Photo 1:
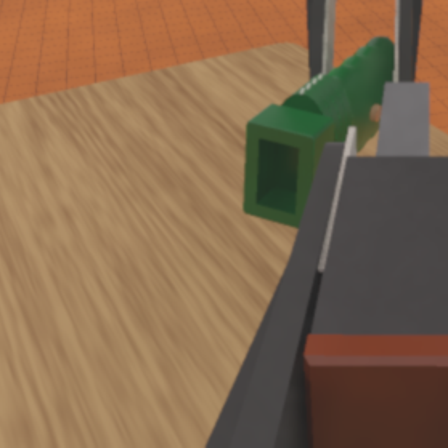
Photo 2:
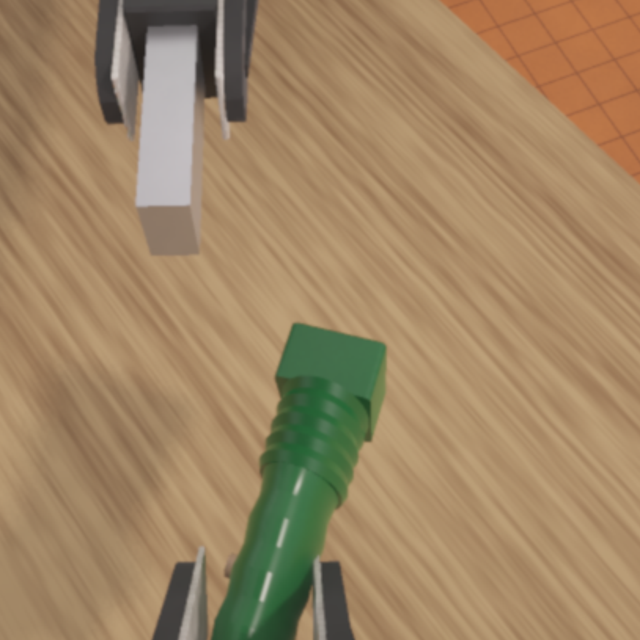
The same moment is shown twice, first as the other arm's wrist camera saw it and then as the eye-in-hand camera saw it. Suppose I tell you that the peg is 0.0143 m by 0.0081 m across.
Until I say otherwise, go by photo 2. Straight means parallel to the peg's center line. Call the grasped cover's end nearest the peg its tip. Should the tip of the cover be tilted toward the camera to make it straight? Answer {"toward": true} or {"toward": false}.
{"toward": false}
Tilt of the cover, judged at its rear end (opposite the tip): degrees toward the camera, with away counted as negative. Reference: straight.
-2°
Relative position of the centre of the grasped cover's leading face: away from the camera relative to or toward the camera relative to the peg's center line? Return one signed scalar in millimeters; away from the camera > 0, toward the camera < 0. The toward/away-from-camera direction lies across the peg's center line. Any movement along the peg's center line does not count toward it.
18.6
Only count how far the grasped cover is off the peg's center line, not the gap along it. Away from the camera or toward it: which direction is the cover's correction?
Toward the camera.
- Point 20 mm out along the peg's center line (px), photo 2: (163, 347)
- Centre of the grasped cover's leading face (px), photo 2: (341, 358)
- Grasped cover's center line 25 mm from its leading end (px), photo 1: (327, 129)
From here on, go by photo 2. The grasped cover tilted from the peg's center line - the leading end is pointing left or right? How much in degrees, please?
Right, 18 deg
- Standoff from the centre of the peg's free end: 13.6 mm
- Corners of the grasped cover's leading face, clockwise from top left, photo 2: (291, 319), (387, 342), (386, 393), (303, 372)
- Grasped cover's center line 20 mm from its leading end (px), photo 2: (307, 466)
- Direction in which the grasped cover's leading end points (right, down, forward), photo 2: [0.31, -0.90, 0.32]
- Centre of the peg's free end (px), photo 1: (407, 117)
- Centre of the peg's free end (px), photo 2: (169, 231)
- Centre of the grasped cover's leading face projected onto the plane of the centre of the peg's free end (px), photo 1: (264, 211)
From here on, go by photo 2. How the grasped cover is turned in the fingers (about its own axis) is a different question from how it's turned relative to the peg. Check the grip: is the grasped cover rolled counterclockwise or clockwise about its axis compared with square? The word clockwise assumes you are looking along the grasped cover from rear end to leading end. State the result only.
Counterclockwise
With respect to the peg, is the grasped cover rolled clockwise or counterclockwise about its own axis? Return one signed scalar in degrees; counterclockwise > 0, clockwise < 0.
5
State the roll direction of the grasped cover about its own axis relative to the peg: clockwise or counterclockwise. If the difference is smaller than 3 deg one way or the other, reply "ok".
Counterclockwise
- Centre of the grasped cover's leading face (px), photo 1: (277, 176)
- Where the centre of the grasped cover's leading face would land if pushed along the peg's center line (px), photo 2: (339, 289)
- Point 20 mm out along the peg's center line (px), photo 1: (410, 76)
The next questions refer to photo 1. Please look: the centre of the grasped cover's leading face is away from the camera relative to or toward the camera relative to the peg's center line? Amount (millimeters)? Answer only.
Away, 25.4 mm
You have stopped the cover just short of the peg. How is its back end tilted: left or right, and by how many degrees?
Right, 18°
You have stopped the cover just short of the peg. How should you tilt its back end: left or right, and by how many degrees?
Left, 18°
